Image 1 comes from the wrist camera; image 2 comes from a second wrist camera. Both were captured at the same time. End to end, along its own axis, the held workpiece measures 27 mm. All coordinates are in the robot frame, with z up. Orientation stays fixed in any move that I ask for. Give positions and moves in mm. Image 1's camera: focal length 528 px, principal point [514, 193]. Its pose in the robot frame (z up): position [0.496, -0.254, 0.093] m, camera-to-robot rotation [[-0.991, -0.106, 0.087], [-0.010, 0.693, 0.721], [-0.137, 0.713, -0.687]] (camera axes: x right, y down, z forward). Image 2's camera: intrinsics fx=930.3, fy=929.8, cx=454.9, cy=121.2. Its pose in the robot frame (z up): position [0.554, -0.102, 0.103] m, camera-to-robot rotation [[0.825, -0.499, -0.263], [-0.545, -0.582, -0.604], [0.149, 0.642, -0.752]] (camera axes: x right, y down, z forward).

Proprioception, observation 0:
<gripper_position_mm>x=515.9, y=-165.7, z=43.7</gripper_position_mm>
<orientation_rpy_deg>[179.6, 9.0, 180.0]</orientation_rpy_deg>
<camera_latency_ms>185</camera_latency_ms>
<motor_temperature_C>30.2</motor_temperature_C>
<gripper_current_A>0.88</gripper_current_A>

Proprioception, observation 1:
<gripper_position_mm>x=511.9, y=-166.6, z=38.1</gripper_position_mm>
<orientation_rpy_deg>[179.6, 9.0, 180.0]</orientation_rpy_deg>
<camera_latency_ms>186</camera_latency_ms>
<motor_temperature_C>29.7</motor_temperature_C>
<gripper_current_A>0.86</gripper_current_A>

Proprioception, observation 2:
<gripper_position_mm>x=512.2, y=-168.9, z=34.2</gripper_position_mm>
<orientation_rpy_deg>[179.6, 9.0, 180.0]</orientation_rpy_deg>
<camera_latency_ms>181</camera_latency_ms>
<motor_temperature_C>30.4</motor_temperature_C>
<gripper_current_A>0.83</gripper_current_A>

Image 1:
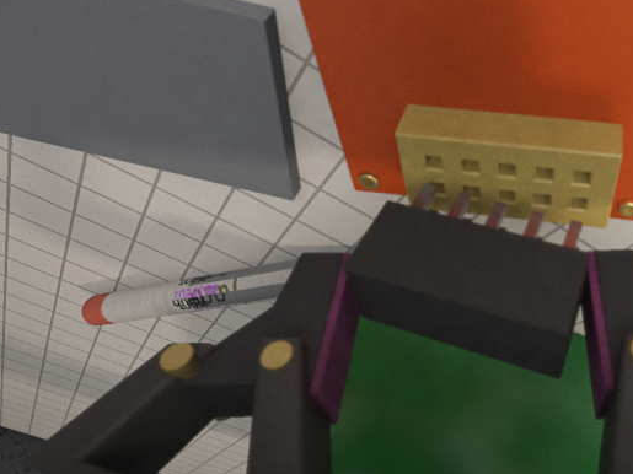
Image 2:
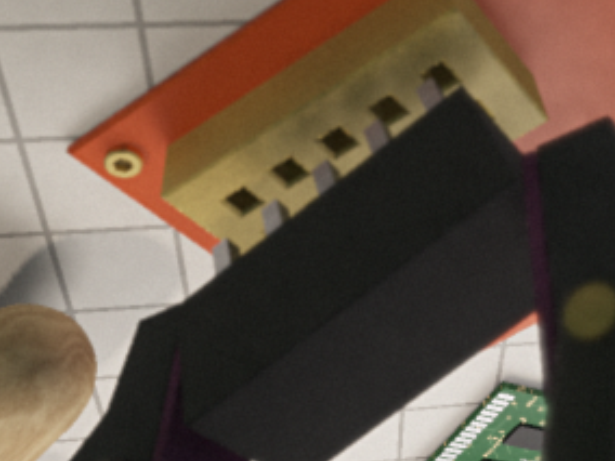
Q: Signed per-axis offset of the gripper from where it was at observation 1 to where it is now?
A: x=0.3, y=-2.3, z=-3.9
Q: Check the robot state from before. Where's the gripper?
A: x=512.2, y=-168.9, z=34.2
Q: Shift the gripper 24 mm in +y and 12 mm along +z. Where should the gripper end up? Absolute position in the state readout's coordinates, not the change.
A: x=512.2, y=-144.9, z=46.2
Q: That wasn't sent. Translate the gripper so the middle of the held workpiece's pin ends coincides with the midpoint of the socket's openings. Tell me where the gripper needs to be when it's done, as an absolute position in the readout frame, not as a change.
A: x=512.3, y=-171.7, z=26.7
